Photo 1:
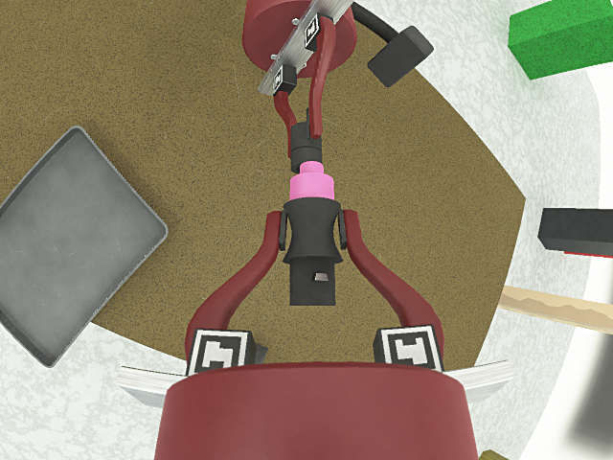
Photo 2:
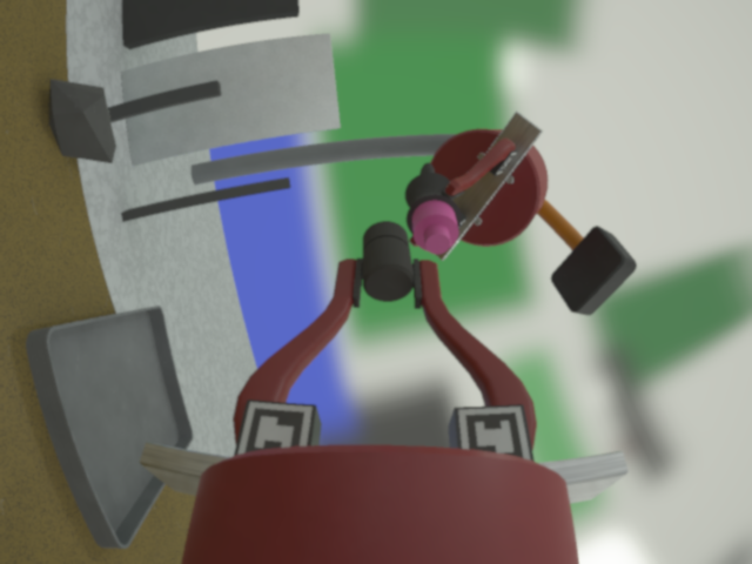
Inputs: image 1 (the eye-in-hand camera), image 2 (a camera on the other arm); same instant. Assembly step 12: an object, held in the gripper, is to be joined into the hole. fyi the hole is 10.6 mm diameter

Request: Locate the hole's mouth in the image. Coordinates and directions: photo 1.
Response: (306, 169)
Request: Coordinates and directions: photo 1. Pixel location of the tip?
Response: (311, 166)
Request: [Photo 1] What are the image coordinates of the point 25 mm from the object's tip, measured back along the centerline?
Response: (312, 221)
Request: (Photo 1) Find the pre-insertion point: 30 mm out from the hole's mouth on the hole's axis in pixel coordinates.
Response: (307, 227)
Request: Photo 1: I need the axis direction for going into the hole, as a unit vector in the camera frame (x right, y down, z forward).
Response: [-0.01, -0.98, 0.21]
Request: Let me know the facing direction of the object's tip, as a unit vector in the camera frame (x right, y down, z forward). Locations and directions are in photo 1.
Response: [-0.01, -0.96, 0.28]
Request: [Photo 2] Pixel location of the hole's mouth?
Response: (385, 239)
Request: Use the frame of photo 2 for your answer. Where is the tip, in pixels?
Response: (437, 244)
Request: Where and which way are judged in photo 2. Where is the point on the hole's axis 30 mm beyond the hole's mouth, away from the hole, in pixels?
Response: (382, 197)
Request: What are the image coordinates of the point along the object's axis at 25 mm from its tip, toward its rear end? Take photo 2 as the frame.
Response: (432, 212)
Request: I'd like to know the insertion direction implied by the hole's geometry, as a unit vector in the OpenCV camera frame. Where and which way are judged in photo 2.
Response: [0.03, 0.66, -0.75]
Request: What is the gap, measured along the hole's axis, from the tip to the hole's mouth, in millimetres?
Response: 8
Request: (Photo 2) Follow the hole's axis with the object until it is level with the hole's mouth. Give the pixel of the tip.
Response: (441, 256)
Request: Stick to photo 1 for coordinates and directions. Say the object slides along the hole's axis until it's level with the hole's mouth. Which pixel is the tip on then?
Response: (311, 150)
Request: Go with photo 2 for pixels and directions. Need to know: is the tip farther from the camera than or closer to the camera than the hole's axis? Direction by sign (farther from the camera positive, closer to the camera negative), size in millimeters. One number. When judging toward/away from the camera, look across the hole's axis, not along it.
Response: 12
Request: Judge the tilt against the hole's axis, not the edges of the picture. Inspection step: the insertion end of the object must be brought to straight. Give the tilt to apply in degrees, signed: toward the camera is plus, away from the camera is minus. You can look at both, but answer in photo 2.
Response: -3°
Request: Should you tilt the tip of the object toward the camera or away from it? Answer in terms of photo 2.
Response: away
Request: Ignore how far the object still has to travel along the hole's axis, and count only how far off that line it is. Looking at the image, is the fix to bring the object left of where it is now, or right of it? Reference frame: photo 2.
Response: The fix is to bring it left.
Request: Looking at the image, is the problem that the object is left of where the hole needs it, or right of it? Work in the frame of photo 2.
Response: It's right of it.
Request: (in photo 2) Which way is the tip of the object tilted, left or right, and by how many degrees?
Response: Left, 3 degrees
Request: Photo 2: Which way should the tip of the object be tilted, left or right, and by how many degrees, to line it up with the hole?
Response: Right, 3 degrees
